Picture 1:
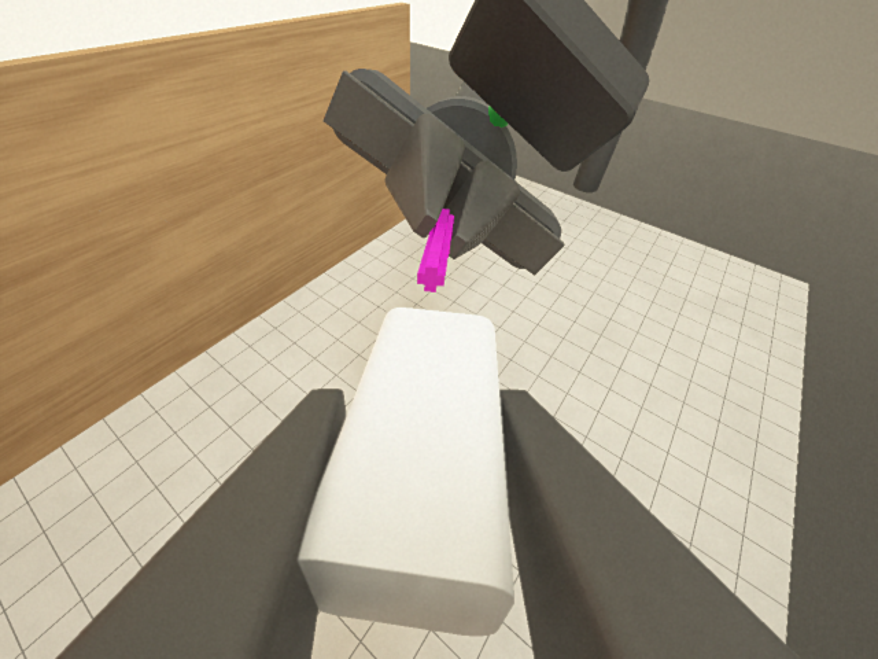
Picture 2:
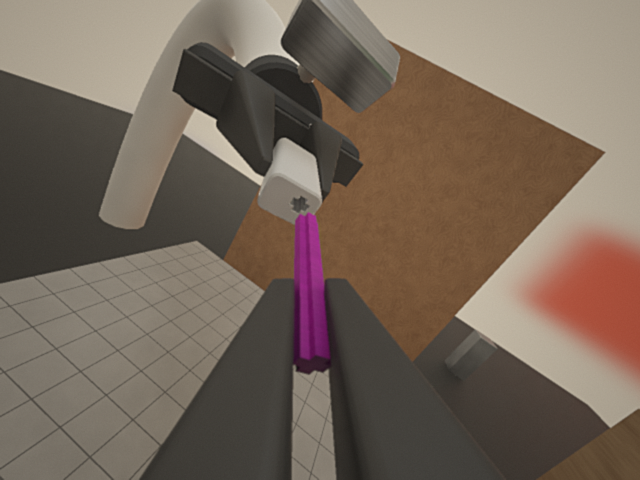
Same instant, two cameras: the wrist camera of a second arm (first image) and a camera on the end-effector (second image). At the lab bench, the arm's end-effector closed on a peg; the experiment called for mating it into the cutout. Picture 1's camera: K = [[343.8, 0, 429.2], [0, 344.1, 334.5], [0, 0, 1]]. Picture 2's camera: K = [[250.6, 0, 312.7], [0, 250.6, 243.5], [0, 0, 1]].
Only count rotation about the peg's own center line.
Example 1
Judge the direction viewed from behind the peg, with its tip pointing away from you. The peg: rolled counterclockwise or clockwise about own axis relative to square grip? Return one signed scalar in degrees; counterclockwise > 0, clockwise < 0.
-31

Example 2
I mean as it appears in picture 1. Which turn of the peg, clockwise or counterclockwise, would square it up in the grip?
Clockwise

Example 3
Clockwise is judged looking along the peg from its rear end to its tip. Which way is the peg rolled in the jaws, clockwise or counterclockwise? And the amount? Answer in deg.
31° clockwise
